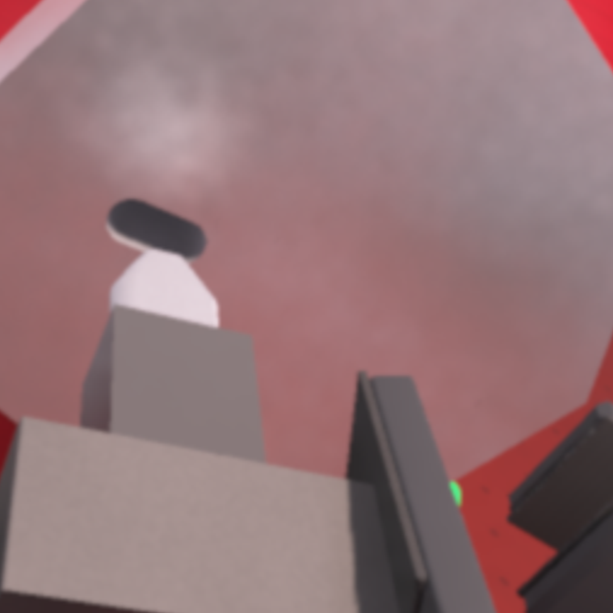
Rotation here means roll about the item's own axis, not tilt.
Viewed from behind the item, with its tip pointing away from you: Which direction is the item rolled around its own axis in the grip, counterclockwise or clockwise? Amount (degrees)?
clockwise, 19 deg
